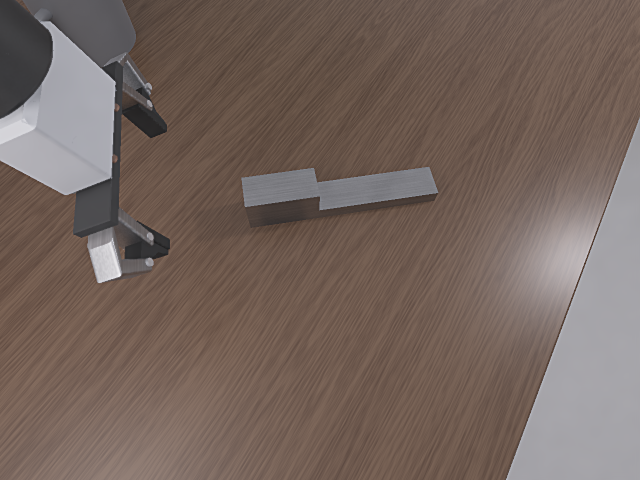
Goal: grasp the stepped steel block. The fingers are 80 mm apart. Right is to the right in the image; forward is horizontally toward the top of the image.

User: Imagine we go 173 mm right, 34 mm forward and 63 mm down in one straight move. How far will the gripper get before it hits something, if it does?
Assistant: All the way
